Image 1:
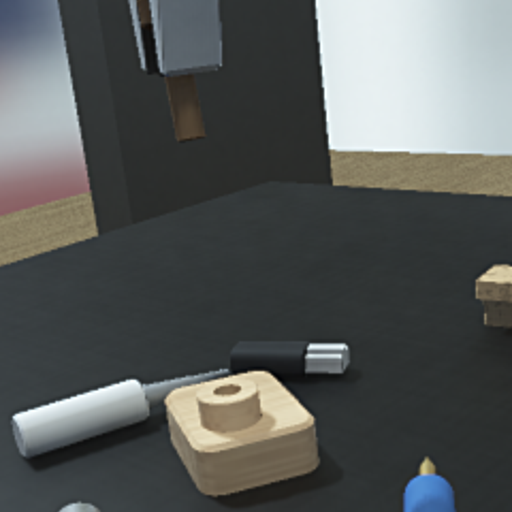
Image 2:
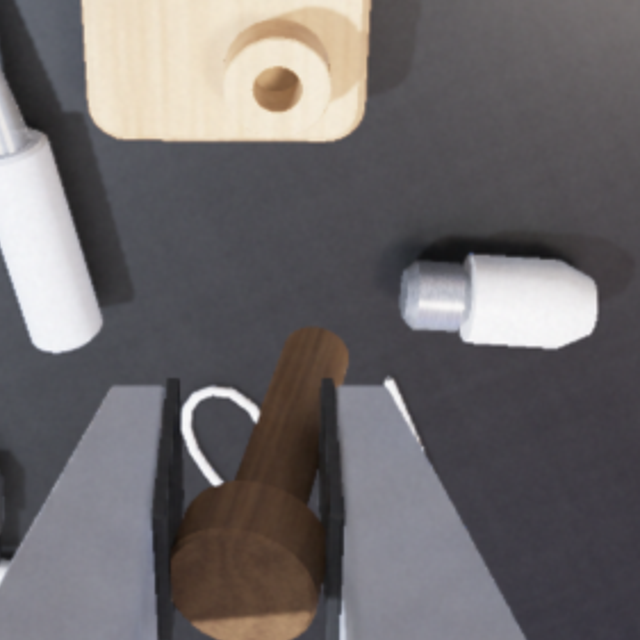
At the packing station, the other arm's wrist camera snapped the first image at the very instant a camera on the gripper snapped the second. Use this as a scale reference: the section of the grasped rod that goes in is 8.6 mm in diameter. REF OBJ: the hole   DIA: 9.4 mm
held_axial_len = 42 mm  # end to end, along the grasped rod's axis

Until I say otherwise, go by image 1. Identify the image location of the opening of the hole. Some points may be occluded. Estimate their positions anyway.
[227, 390]
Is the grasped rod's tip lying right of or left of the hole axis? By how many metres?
Left, 0.0005 m
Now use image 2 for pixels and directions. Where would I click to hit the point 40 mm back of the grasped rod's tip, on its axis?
[242, 579]
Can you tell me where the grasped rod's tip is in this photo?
[316, 354]
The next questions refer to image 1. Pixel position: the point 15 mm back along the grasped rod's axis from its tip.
[181, 88]
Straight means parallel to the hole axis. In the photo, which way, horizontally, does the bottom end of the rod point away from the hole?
Right
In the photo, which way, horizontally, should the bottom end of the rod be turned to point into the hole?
Left
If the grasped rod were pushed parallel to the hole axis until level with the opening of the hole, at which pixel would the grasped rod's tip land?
[226, 395]
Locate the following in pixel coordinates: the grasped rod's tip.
[191, 139]
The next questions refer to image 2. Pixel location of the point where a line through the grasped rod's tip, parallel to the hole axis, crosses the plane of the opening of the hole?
[299, 97]
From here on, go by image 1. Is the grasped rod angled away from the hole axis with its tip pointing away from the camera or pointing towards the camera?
Towards
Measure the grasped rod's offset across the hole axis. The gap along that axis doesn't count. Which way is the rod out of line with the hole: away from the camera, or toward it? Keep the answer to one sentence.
It is out of line toward the camera.
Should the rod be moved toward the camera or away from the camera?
away from the camera
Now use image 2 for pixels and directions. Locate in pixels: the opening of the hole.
[277, 89]
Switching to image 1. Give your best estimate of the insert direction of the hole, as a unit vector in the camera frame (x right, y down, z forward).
[0.12, 0.95, 0.30]
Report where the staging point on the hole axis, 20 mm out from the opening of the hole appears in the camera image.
[219, 332]
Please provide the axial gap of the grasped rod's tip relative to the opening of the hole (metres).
0.0826 m
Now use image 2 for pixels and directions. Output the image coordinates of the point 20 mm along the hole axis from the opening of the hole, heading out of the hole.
[278, 135]
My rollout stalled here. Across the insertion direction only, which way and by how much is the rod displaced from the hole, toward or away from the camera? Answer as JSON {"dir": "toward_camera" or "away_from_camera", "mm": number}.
{"dir": "away_from_camera", "mm": 1.7}
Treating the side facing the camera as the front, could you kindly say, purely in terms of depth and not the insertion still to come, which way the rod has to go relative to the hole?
Toward the front
